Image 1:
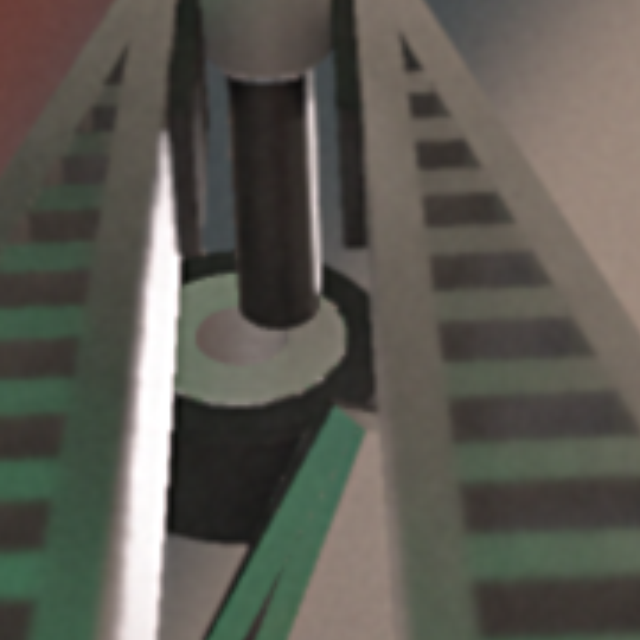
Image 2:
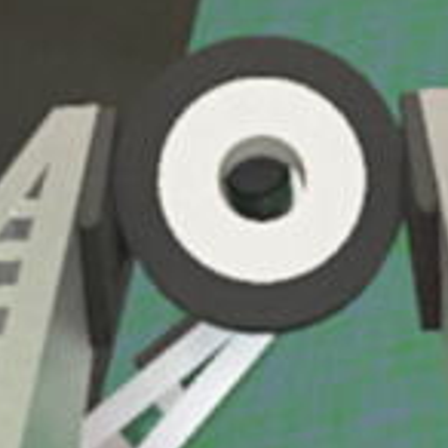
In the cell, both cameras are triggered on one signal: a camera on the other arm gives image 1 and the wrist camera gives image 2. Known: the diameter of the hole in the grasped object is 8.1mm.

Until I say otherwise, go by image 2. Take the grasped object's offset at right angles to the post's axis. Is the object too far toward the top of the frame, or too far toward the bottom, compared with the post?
Too far toward the bottom

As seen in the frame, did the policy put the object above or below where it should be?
Below

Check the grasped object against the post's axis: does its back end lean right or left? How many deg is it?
right, 2°

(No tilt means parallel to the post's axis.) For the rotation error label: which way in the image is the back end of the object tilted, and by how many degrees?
Right, 2°
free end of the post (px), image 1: [279, 309]
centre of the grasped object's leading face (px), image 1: [241, 335]
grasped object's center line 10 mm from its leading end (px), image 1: [244, 425]
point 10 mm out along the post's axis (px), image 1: [283, 401]
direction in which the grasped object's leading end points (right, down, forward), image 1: [-0.01, -0.88, -0.48]
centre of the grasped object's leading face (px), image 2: [261, 197]
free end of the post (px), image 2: [254, 161]
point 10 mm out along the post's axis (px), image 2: [250, 144]
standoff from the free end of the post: 1.3 mm
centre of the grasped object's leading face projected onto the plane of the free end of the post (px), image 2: [262, 199]
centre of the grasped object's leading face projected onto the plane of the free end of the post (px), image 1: [241, 322]
